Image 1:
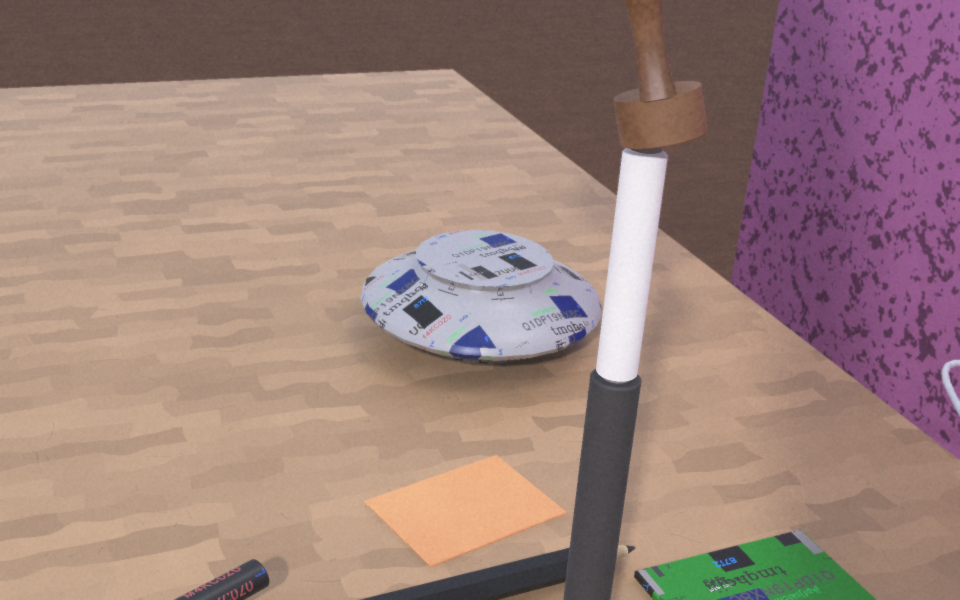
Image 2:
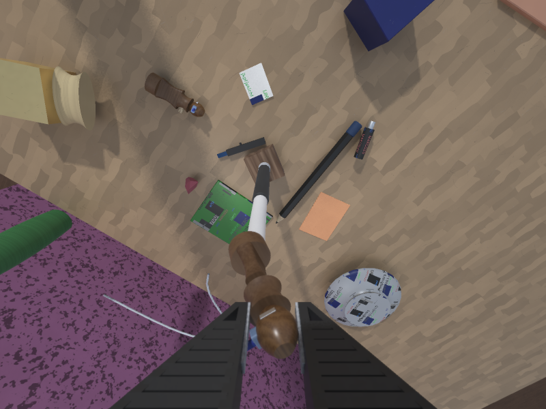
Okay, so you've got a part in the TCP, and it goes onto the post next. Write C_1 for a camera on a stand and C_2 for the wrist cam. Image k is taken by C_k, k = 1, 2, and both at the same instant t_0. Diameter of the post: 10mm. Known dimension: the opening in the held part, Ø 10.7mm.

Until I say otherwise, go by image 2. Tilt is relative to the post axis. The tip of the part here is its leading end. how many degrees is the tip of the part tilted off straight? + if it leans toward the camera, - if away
-3.0°
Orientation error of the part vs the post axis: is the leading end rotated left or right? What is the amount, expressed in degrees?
16.5° left
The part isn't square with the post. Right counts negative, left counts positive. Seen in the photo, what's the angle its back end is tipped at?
-16.5°
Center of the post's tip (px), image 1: (645, 148)
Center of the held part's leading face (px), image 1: (664, 138)
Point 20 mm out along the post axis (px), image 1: (657, 58)
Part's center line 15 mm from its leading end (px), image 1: (653, 69)
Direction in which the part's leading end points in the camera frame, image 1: [0.19, 0.93, 0.31]
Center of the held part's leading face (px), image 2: (247, 247)
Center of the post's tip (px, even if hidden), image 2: (255, 243)
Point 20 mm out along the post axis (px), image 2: (252, 268)
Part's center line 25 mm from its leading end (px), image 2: (258, 279)
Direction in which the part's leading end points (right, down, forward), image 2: [-0.29, -0.38, 0.88]
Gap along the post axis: 3.2 mm
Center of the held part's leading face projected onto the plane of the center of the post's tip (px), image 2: (247, 243)
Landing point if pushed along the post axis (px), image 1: (662, 152)
